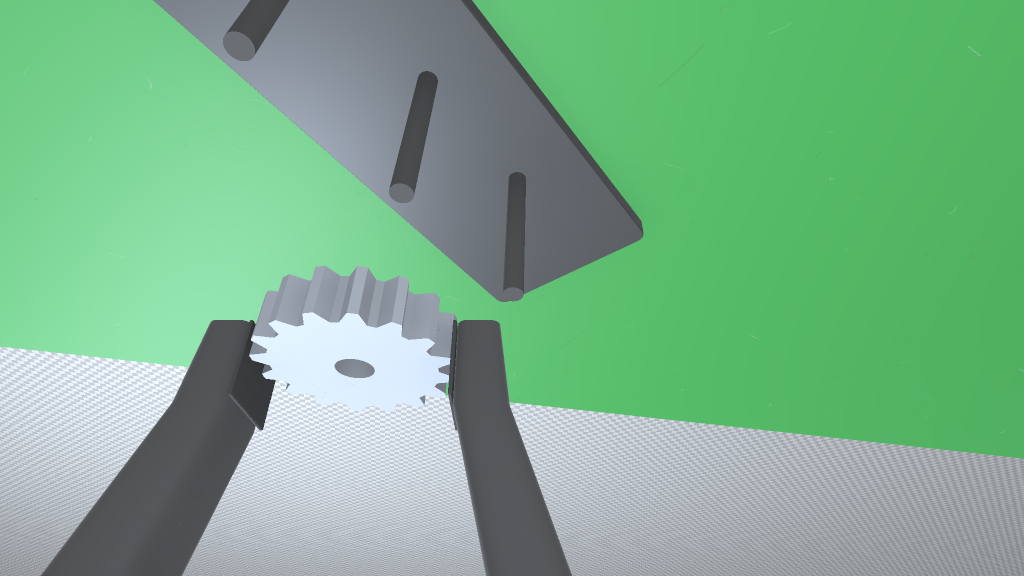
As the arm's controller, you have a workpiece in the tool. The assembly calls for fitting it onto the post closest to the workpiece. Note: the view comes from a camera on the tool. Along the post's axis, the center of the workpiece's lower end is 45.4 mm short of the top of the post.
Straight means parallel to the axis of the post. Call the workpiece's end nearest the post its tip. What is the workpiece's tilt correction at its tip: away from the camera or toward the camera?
The tip needs 5° away from the camera.
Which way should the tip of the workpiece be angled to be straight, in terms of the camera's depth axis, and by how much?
Away from the camera, 5°
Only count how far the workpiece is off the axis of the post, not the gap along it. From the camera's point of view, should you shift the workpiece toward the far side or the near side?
The far side
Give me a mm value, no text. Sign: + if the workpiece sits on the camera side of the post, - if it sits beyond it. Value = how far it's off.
2
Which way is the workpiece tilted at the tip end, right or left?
Left
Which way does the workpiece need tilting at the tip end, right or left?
Right
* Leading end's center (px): [363, 325]
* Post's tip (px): [401, 193]
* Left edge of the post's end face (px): [389, 190]
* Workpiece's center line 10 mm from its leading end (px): [355, 367]
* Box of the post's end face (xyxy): [388, 183, 414, 203]
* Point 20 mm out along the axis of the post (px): [388, 247]
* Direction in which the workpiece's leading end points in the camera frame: [0.02, -0.81, 0.59]
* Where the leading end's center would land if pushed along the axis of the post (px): [397, 186]
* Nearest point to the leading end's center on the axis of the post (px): [369, 332]
